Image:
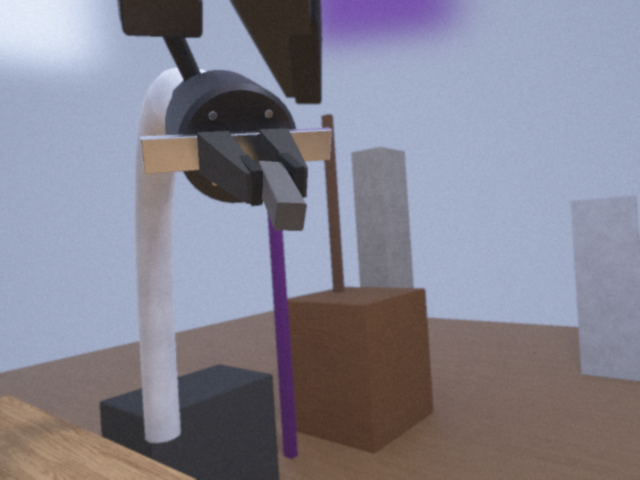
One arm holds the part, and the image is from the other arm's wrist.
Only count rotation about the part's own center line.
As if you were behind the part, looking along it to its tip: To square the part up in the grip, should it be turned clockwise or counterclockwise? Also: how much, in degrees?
clockwise, 6 degrees

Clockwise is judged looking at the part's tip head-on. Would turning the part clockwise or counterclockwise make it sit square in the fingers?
counterclockwise

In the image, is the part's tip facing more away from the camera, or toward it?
toward

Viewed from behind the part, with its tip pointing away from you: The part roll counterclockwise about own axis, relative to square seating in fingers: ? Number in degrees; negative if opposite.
6
